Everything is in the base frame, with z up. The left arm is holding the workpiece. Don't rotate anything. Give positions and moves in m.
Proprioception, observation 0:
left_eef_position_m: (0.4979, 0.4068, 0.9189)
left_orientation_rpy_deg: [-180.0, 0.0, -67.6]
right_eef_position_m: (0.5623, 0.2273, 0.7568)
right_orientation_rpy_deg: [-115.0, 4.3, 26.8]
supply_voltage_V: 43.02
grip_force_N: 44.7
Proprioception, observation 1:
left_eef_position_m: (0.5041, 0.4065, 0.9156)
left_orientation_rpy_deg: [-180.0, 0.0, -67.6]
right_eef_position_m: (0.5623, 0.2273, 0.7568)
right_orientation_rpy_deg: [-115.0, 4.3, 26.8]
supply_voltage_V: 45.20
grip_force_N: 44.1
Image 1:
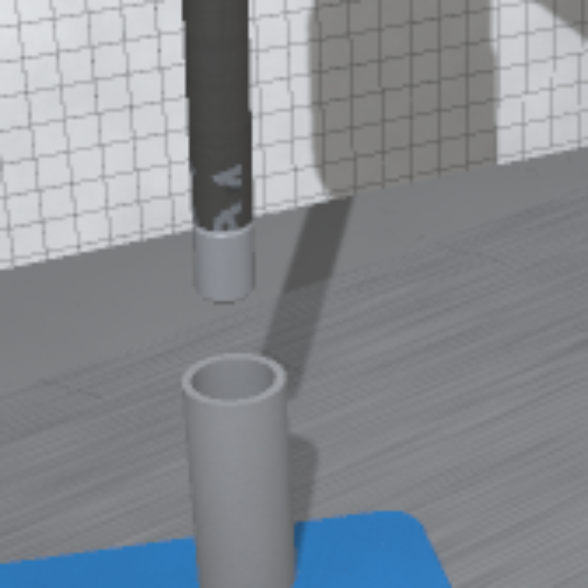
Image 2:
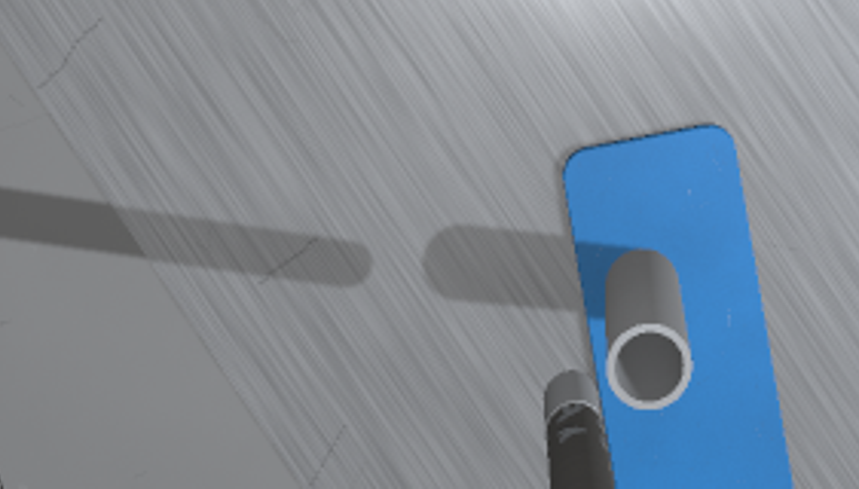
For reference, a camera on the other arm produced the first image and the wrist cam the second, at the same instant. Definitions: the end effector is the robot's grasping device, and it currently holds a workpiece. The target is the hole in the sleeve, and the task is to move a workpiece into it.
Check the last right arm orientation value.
[-115.0, 4.3, 26.8]
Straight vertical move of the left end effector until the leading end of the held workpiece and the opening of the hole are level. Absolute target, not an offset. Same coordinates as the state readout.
(0.5041, 0.4065, 0.9069)
